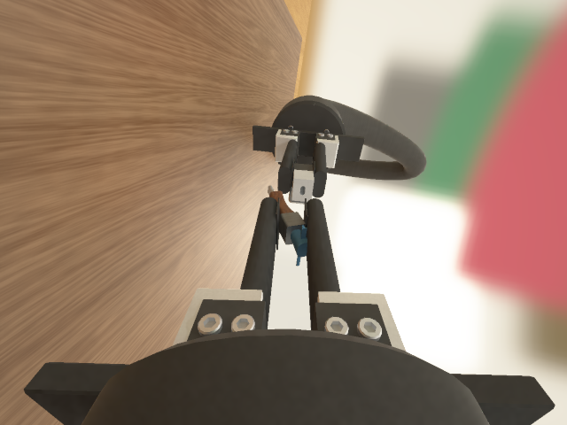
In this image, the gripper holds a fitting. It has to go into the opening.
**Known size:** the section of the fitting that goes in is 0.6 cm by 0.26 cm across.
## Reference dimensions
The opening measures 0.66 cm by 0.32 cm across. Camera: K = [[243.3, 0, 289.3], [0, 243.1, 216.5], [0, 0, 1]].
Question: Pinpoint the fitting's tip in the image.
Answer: [269, 189]
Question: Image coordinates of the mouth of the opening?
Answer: [302, 190]
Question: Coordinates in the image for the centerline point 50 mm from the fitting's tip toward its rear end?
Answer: [299, 240]
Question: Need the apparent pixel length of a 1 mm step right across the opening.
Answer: 1.5
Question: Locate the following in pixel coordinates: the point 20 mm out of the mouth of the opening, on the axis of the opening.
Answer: [303, 207]
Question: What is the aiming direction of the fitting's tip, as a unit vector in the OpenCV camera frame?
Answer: [-0.34, -0.56, 0.76]
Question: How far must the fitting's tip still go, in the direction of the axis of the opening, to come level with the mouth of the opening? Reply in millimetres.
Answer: 7.4 mm
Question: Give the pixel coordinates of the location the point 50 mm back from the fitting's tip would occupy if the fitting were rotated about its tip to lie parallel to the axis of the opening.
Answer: [259, 243]
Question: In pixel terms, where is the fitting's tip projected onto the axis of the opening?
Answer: [302, 196]
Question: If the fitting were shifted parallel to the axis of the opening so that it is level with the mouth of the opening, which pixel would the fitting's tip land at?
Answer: [270, 183]
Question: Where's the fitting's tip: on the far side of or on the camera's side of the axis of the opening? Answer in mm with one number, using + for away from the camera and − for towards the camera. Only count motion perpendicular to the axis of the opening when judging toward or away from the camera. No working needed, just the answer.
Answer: -3.3
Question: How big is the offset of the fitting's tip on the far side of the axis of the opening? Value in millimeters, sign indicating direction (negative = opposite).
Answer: -3.3
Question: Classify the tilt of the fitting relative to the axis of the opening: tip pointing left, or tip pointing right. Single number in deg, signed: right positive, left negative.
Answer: -21
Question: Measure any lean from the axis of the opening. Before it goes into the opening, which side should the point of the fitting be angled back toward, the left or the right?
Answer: It should be angled back toward the right.
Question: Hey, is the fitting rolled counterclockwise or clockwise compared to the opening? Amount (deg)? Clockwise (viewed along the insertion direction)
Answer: Unclear from this view: probably between 13 degrees clockwise and 16 degrees counterclockwise. A closer look or another angle would help.
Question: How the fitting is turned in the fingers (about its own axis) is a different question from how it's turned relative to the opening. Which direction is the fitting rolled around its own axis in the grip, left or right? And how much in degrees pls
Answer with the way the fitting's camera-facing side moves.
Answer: Can't tell exactly from this view: probably between 21 degrees left and 8 degrees right. A closer look or another angle would help.
